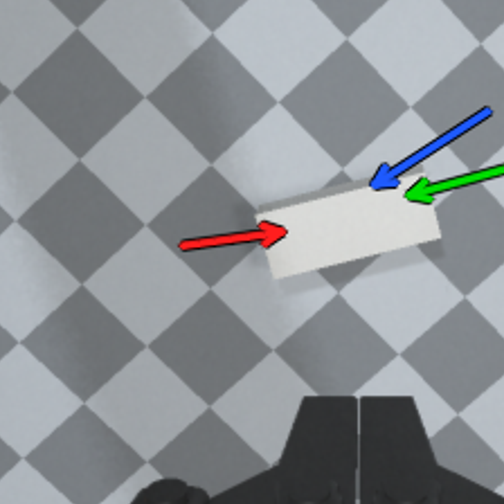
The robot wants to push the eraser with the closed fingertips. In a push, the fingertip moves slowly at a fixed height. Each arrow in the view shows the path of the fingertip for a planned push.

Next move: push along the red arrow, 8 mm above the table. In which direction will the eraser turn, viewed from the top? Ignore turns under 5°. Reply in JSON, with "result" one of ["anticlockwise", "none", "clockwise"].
{"result": "none"}
